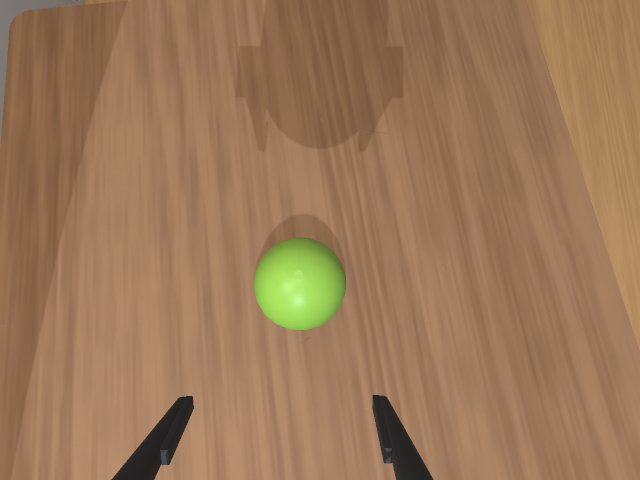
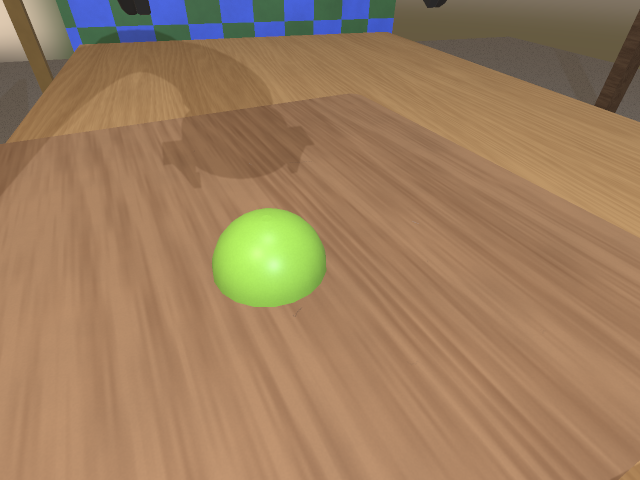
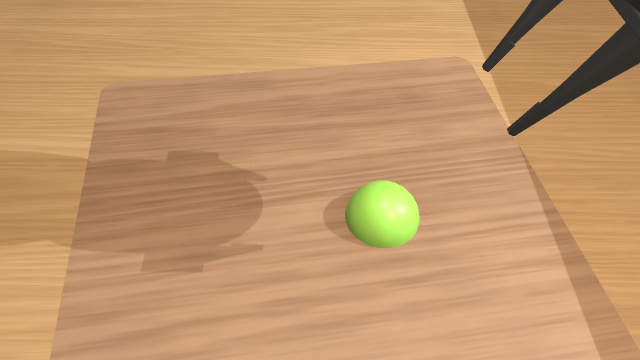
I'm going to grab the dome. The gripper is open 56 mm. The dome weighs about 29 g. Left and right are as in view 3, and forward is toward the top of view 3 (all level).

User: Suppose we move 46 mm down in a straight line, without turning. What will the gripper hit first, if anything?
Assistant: Nothing
